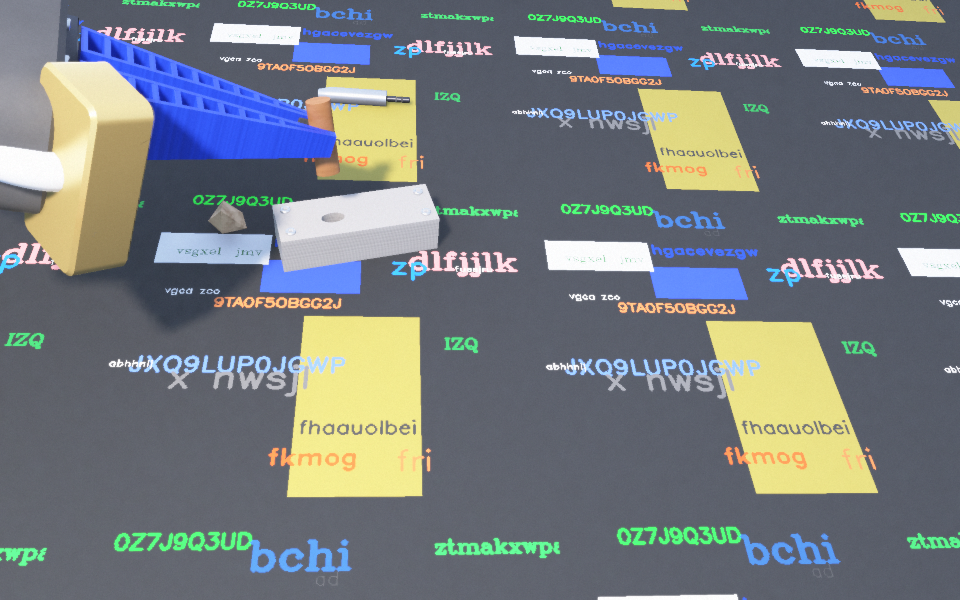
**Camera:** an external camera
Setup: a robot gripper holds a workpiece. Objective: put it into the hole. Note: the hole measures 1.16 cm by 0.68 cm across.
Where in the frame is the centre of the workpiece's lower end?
(328, 172)
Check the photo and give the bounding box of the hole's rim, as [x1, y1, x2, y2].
[321, 212, 344, 222]
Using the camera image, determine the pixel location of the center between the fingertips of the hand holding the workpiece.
(330, 138)
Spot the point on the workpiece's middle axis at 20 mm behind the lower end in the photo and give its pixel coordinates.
(322, 135)
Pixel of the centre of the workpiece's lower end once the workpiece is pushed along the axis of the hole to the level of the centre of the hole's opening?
(330, 218)
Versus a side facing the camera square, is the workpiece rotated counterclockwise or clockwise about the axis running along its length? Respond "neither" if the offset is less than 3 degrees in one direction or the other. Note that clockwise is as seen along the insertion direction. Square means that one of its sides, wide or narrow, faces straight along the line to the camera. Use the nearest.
Counterclockwise
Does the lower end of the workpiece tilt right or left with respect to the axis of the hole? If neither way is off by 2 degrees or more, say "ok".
Right
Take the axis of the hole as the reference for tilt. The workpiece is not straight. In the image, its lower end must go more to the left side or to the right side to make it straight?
left
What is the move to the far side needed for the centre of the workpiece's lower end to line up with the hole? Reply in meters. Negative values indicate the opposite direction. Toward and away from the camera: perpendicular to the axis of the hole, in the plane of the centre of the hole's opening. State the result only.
+0.0008
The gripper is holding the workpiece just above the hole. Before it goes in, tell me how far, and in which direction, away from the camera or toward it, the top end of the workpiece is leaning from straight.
7 degrees, away from the camera
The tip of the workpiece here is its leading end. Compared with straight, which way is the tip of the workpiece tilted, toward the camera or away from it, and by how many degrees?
Toward the camera, 7°
